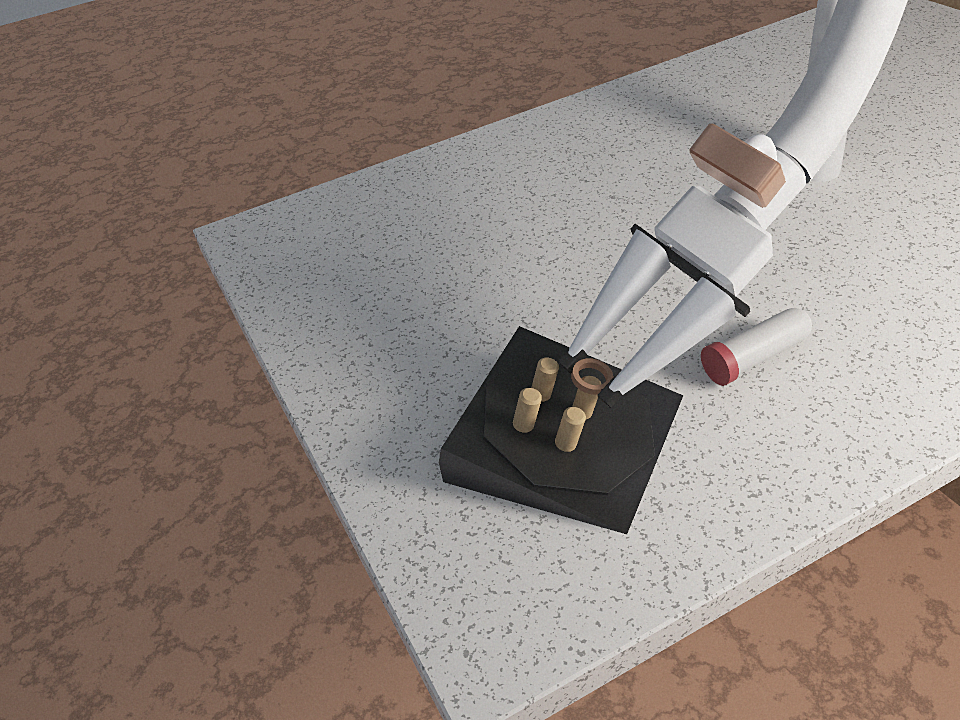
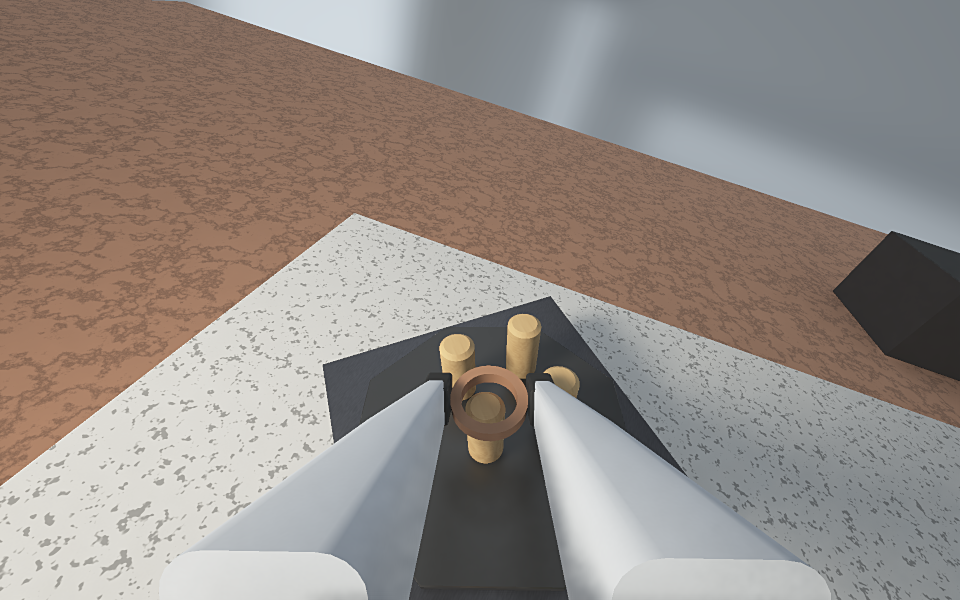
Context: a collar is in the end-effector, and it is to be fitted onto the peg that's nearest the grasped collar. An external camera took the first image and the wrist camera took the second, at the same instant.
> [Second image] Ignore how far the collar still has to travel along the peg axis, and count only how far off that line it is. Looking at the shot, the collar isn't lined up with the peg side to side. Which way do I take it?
Left
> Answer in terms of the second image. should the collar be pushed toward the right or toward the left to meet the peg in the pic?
toward the left
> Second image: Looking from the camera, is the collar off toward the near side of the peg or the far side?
Near side
